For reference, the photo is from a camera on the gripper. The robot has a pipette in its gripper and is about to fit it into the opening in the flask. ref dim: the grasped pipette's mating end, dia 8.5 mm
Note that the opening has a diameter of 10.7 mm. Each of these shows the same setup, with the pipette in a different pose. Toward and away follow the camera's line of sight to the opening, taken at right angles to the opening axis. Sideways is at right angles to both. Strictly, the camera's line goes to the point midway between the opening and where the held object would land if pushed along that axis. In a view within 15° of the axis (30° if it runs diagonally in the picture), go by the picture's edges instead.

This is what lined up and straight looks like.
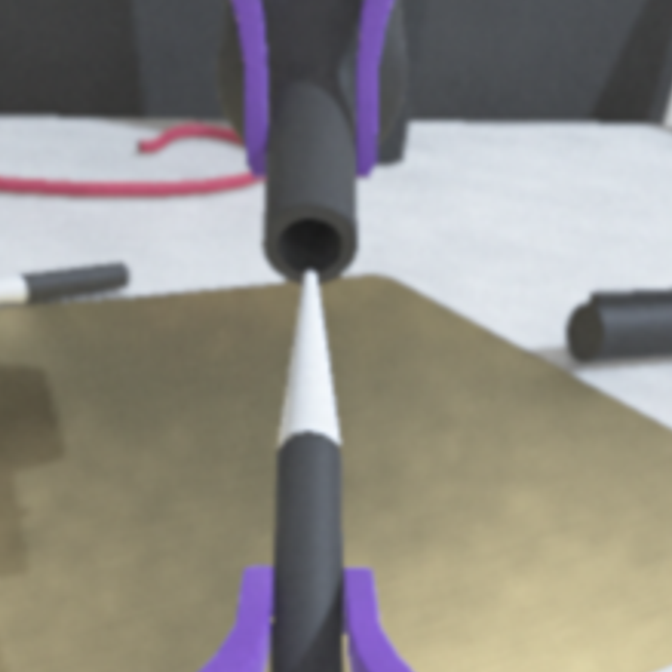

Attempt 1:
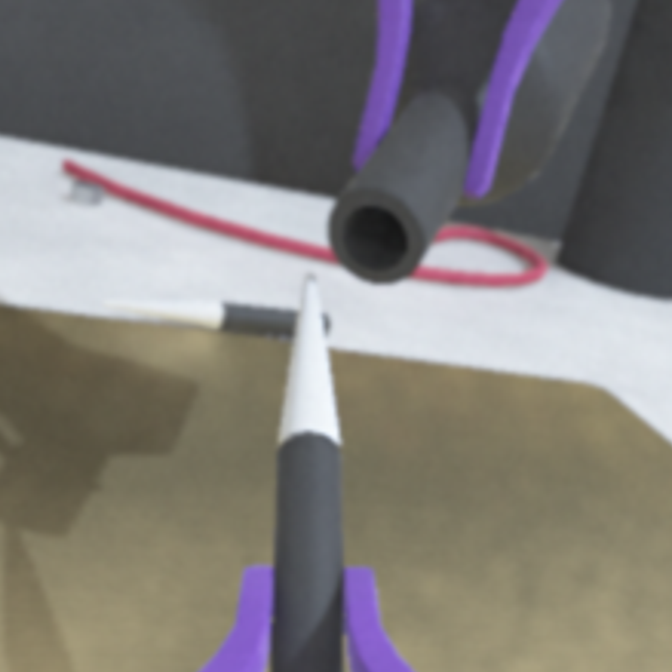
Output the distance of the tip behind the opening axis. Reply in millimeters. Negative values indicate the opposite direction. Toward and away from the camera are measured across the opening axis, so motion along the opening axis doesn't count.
11.4
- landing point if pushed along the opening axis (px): [313, 271]

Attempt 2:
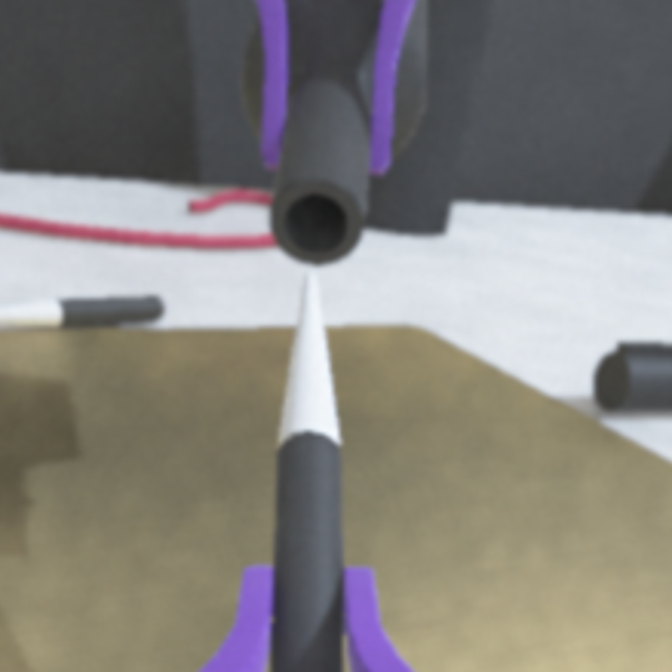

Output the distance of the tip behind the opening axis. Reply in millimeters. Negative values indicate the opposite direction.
2.2

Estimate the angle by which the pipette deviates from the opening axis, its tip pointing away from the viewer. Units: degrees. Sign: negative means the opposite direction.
-5
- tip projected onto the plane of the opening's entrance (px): [315, 236]

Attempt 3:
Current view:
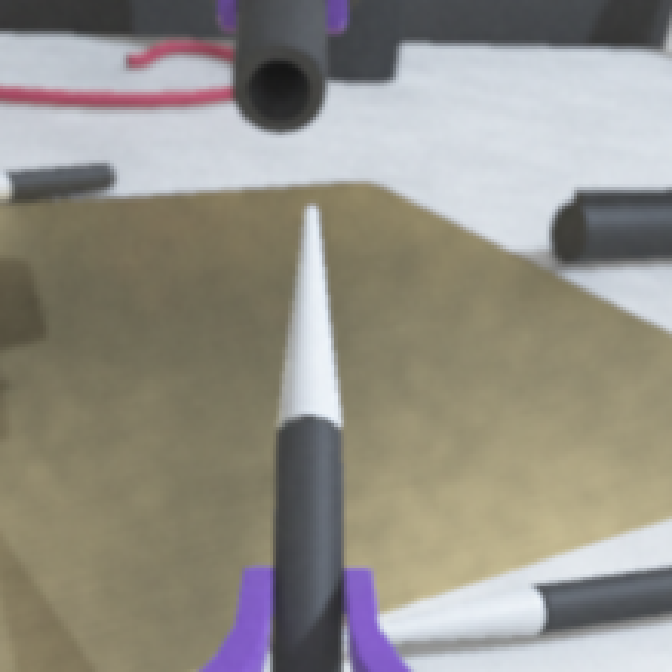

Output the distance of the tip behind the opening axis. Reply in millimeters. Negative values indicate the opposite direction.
-0.7

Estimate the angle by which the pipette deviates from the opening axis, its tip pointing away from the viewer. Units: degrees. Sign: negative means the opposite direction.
-10
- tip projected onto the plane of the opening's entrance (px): [311, 87]

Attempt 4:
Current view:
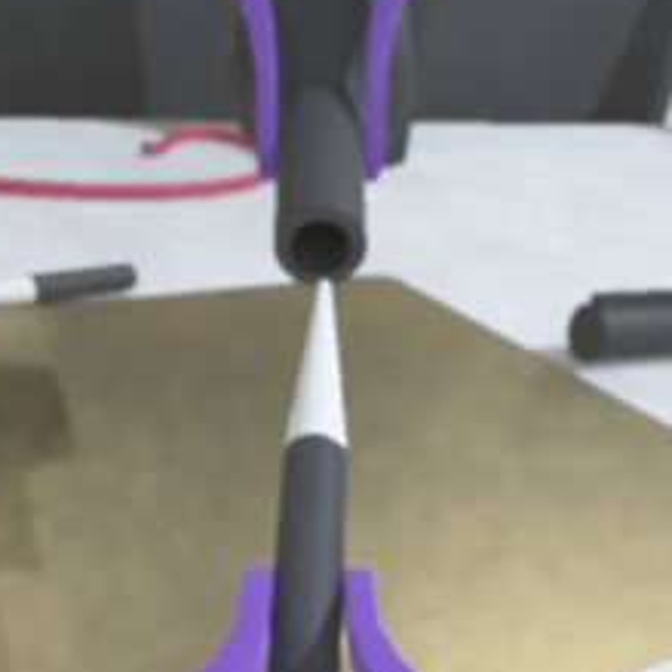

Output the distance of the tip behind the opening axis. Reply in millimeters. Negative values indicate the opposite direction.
-1.3

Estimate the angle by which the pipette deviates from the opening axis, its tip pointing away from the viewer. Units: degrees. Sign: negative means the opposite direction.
2
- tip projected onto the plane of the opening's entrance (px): [323, 242]

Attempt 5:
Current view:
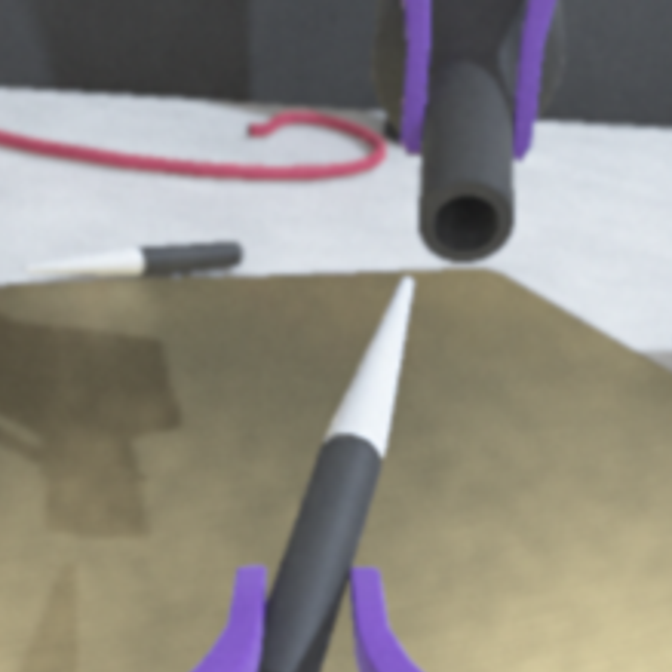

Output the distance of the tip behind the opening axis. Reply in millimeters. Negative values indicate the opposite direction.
1.0
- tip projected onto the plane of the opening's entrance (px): [410, 230]
